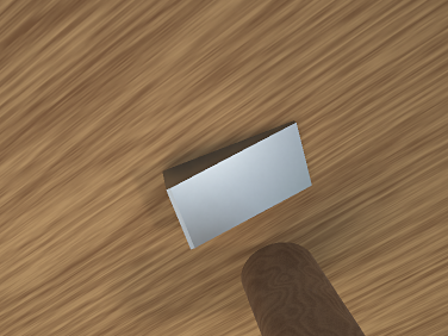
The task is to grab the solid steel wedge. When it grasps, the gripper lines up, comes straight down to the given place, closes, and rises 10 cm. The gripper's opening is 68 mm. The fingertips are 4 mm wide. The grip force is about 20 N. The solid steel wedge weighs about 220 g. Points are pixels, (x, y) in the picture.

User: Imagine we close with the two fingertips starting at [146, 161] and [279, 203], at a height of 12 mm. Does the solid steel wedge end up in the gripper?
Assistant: No.
